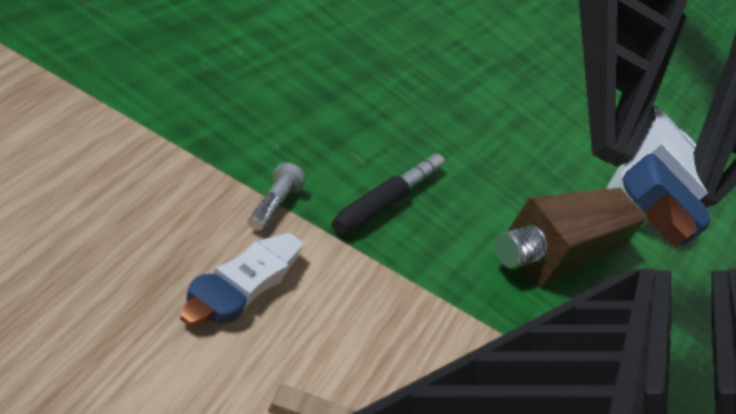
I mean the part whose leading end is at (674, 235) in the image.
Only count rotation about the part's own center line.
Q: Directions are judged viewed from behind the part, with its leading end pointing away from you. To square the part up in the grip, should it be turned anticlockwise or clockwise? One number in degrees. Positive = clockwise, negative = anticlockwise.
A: 18

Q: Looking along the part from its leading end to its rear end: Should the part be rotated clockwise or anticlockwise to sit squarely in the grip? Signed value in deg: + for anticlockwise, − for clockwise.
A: 18
